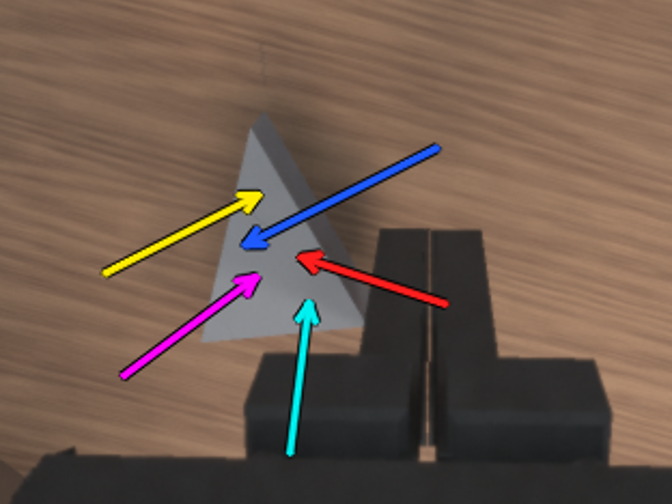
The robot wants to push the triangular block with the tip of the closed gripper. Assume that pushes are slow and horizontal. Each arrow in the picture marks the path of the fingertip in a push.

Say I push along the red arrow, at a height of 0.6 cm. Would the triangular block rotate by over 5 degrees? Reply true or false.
true
